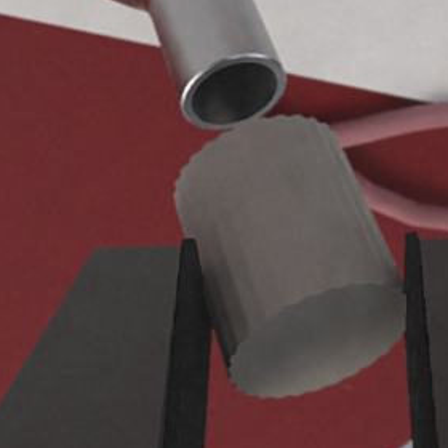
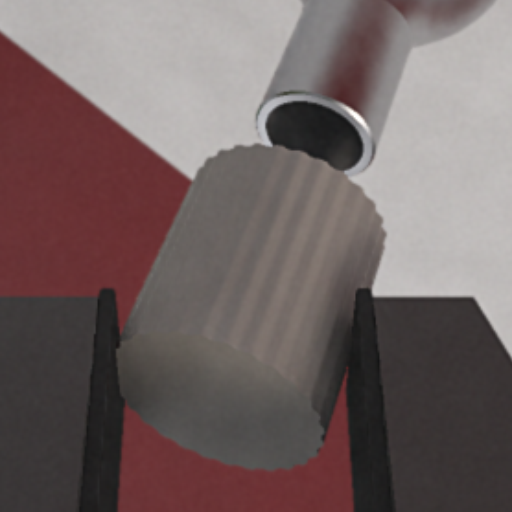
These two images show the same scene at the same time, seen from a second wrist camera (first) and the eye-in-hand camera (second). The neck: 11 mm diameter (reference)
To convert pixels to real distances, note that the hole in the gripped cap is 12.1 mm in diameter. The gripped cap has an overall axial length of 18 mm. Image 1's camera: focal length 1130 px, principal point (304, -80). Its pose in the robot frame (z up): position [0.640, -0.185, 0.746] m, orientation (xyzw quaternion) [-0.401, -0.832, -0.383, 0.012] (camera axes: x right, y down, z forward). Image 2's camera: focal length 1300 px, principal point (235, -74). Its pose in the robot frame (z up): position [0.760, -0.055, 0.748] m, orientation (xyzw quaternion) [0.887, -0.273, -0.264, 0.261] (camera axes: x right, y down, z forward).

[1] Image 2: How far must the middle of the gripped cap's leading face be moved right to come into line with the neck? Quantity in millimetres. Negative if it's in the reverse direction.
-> -0.3
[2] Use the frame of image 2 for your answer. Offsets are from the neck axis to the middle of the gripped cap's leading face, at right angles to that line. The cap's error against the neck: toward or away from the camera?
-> Toward
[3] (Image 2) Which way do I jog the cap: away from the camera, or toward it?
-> away
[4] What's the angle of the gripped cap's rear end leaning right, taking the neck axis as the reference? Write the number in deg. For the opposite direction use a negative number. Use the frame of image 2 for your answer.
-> -0.1
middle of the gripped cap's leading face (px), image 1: (258, 174)
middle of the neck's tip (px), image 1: (234, 94)
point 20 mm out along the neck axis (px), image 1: (299, 261)
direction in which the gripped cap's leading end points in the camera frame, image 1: [-0.33, -0.63, 0.70]
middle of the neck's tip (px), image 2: (314, 137)
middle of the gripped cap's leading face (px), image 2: (288, 214)
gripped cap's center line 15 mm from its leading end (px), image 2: (227, 369)
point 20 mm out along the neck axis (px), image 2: (240, 325)
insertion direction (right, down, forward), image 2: [0.33, -0.61, 0.72]
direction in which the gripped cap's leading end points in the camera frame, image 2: [0.33, -0.60, 0.73]
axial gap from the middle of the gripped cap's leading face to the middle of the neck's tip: 9.4 mm
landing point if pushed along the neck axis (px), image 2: (320, 132)
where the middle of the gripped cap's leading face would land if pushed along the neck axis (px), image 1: (230, 101)
